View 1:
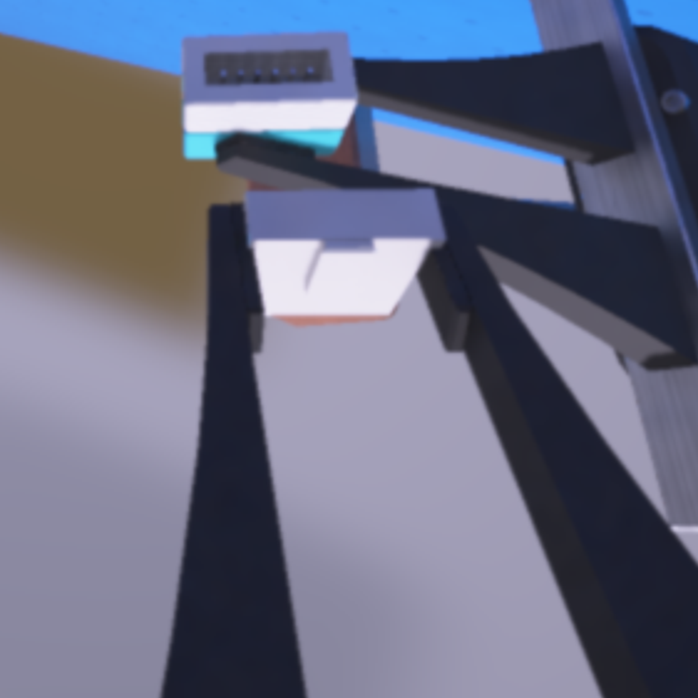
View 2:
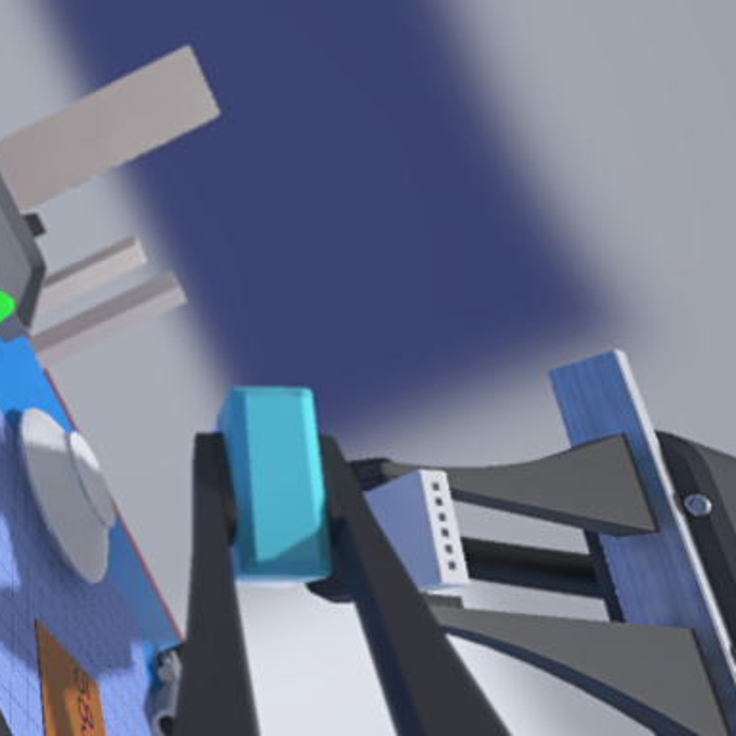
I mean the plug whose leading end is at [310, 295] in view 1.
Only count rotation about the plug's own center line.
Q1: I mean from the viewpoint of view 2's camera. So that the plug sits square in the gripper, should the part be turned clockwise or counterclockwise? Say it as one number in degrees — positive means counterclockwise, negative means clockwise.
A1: 0
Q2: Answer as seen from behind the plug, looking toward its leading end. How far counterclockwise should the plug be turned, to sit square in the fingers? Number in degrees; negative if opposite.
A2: 0
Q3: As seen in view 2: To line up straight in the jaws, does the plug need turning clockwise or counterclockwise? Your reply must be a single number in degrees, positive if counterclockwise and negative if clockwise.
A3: 0
